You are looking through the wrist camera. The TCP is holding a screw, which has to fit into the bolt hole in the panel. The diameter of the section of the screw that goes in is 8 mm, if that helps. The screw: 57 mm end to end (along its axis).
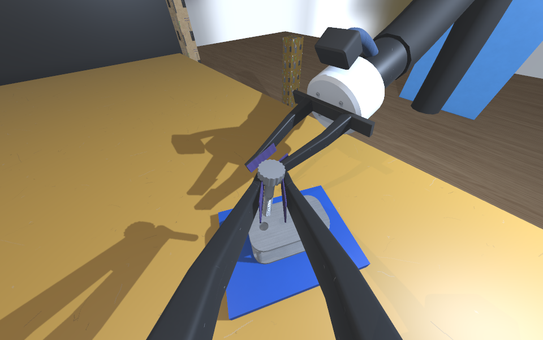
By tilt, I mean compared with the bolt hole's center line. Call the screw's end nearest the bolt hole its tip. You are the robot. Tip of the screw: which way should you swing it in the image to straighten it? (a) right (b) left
a
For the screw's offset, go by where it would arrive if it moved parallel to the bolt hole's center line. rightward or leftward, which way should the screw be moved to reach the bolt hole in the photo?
leftward
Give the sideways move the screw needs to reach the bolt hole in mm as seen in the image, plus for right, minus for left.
-4 mm
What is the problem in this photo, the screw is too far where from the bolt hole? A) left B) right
B
